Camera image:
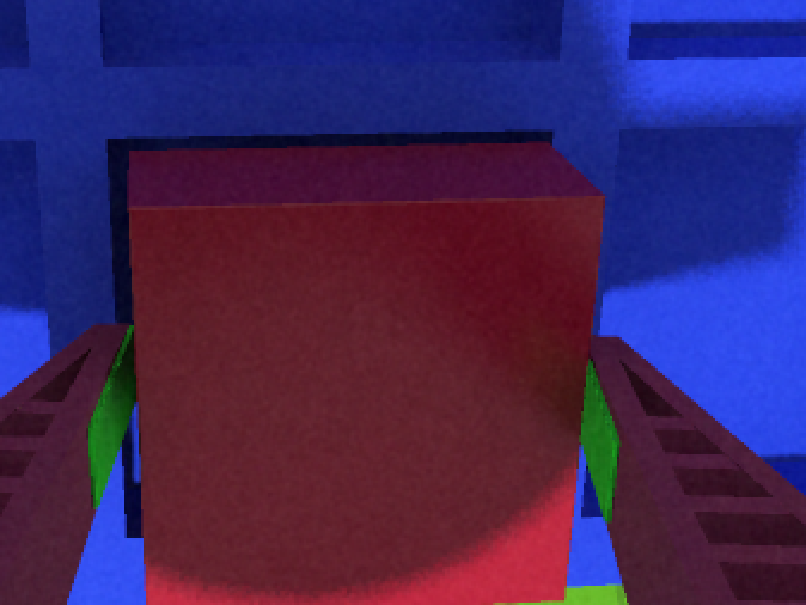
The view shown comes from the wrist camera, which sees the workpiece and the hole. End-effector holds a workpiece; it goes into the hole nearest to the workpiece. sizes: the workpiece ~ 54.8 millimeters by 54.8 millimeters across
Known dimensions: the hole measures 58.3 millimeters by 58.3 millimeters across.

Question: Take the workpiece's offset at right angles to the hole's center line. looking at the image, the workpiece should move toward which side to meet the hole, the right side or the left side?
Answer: the left side
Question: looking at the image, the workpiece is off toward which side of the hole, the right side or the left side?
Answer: the right side
